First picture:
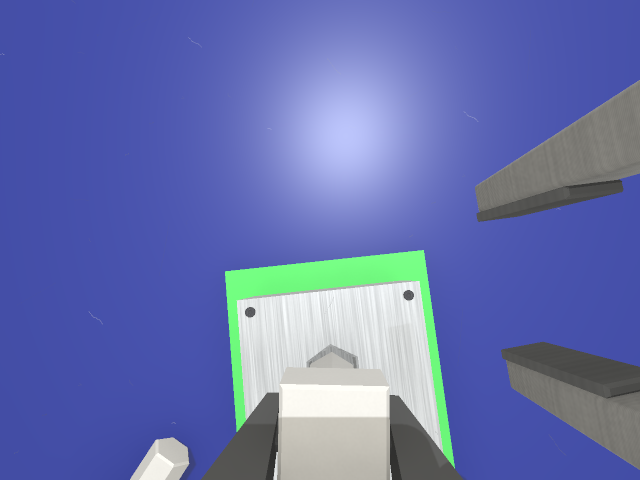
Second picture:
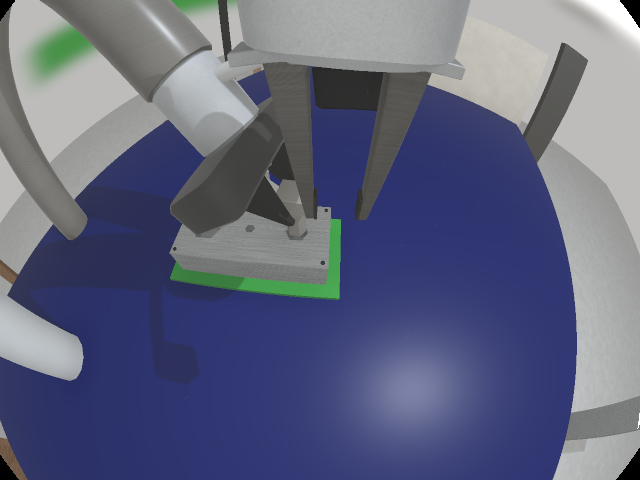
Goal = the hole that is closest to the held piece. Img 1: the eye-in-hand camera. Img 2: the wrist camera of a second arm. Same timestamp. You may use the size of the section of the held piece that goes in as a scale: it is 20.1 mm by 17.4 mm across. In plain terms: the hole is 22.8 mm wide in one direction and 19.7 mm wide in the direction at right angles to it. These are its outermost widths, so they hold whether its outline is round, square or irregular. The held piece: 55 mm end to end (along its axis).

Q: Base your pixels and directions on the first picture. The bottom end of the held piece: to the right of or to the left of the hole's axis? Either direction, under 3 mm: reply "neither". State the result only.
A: neither

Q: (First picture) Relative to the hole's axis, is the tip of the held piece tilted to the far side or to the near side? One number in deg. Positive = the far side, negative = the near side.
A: -1

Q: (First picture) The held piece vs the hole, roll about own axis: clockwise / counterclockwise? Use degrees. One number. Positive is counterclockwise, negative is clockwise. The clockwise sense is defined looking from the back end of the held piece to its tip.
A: -7

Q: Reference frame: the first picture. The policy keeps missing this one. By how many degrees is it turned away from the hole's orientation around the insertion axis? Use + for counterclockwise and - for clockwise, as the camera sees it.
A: -7°
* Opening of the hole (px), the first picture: (333, 374)
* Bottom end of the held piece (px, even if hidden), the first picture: (331, 376)
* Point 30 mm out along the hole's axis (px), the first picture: (336, 400)
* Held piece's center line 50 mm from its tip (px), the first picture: (333, 434)
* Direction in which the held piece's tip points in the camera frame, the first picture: [0.02, 0.09, 1.00]
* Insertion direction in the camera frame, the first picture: [0.01, 0.11, 0.99]
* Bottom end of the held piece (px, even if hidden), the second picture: (296, 229)
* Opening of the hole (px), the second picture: (296, 231)
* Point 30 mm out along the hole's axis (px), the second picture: (295, 212)
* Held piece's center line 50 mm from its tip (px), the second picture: (293, 194)
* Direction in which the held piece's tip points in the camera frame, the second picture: [-0.01, 0.59, 0.81]
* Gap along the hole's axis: 1.9 mm
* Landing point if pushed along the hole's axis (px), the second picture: (296, 230)
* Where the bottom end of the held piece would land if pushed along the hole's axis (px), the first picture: (331, 375)

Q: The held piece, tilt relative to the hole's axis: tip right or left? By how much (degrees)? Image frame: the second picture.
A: Right, 1°
